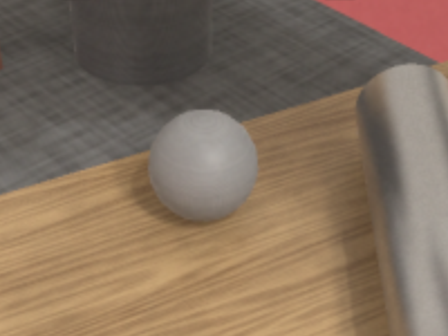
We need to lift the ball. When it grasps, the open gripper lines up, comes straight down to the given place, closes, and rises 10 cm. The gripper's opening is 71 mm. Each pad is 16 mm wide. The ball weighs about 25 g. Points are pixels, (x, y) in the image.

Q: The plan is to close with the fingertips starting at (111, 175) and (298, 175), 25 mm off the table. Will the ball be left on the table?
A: No.
